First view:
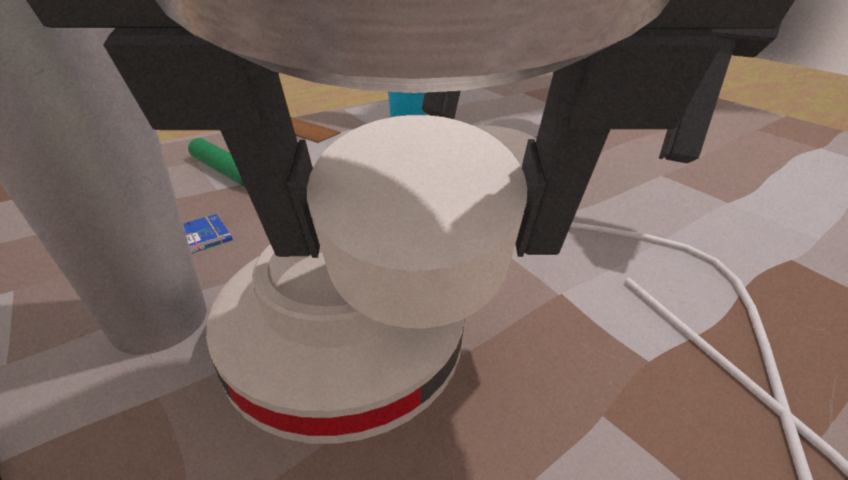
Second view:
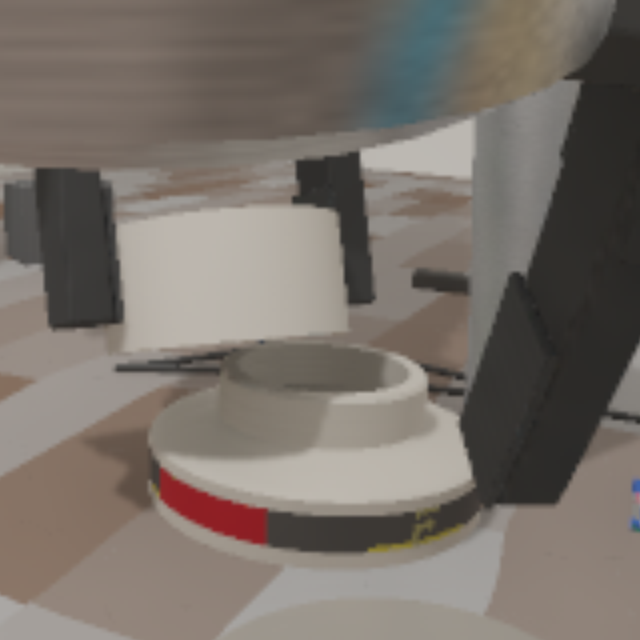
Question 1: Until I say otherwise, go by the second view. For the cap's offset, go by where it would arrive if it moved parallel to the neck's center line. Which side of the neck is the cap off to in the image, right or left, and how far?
Left, 23 mm

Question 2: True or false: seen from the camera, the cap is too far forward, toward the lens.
True

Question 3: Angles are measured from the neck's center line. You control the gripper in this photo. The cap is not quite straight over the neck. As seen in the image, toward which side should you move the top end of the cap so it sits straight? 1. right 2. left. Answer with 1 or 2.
1

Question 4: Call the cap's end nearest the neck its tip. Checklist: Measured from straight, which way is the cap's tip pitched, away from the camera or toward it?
The tip is pitched 14° toward the camera.
